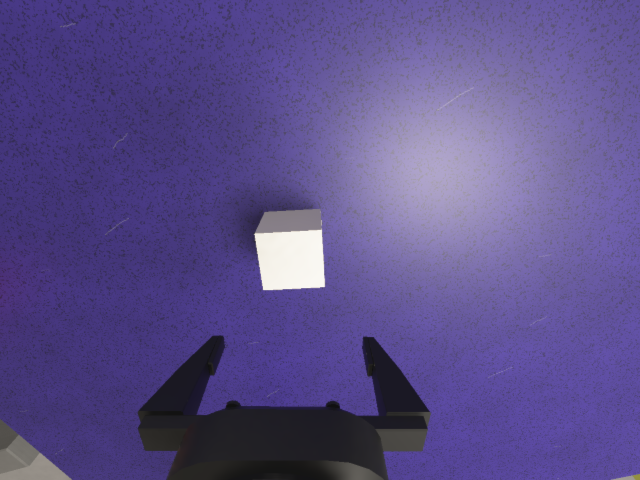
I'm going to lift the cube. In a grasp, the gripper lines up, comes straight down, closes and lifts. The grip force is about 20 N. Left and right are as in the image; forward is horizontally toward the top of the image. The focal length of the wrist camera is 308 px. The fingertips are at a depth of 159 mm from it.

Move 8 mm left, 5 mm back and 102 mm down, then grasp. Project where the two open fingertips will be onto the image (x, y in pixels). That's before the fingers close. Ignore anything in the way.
[249, 257] and [335, 258]

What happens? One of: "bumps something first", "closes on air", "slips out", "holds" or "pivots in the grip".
holds
